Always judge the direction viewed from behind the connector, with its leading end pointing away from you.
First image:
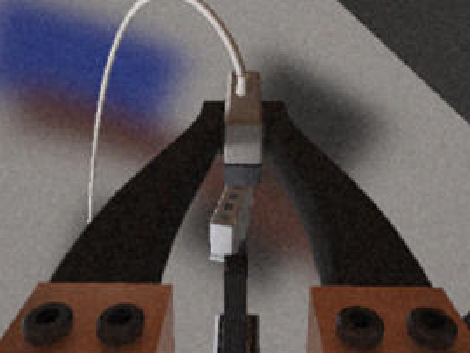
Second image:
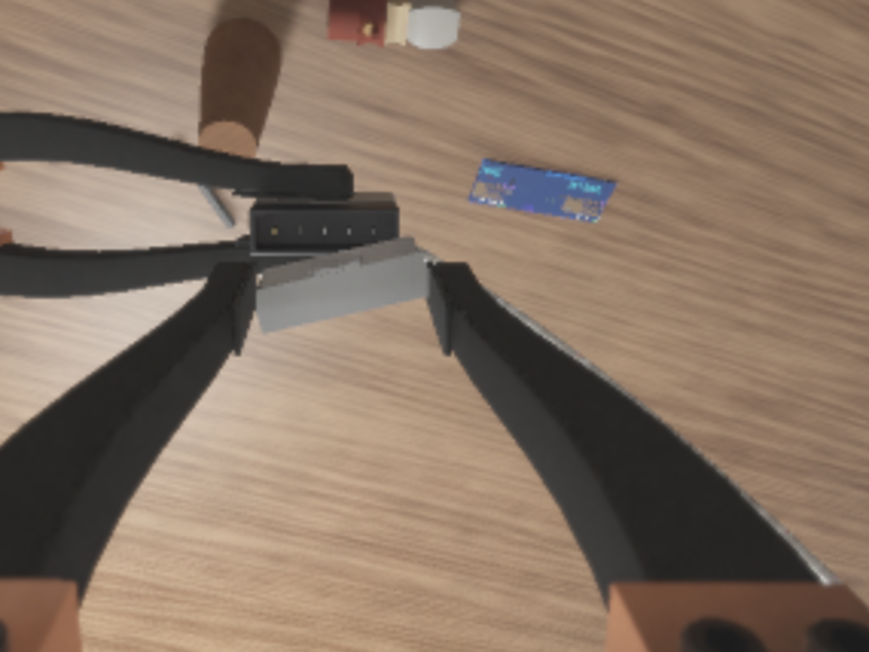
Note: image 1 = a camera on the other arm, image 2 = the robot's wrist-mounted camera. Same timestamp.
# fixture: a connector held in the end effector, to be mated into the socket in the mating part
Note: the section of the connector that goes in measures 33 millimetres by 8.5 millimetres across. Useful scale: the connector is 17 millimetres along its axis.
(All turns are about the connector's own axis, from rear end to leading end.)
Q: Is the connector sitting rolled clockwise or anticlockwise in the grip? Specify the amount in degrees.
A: anticlockwise, 13 degrees
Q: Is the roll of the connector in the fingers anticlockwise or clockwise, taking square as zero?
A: anticlockwise
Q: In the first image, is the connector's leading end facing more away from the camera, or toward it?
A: toward
